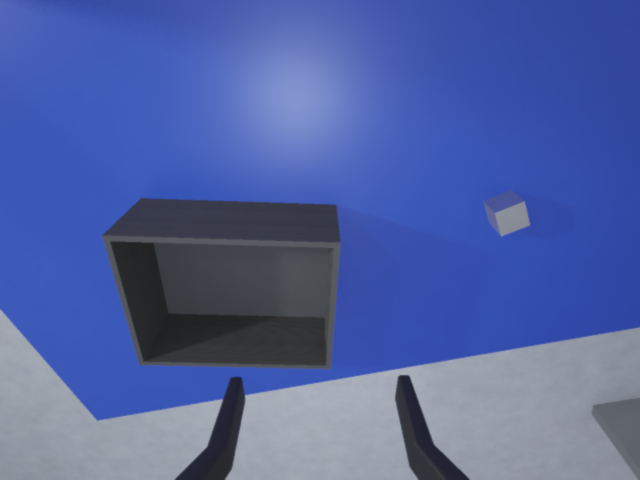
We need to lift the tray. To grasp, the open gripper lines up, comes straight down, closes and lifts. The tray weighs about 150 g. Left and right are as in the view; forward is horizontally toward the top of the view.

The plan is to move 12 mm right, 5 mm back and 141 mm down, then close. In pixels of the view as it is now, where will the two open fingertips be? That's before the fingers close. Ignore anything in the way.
(294, 226) and (375, 225)

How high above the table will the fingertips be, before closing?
24 mm

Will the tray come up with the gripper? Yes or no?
No

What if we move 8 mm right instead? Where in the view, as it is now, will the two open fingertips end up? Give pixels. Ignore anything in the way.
(264, 389) and (417, 387)

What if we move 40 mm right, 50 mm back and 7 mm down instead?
(344, 449) and (468, 448)
